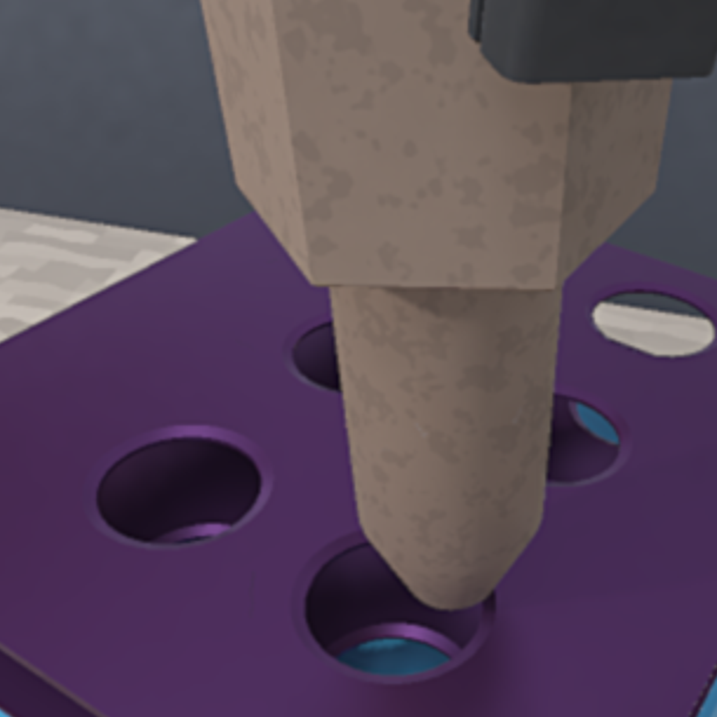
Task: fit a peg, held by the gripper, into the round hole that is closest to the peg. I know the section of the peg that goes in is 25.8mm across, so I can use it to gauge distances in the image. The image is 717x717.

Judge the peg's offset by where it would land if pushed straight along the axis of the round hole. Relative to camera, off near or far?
Far

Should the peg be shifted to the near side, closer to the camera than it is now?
Yes

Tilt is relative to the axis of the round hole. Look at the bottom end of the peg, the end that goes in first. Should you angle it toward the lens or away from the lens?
toward

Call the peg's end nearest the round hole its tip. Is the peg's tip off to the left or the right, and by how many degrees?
The right, 4°

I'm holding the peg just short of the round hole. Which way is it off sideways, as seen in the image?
Right.

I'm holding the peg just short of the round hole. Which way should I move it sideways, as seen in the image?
Left.

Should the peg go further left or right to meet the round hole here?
left
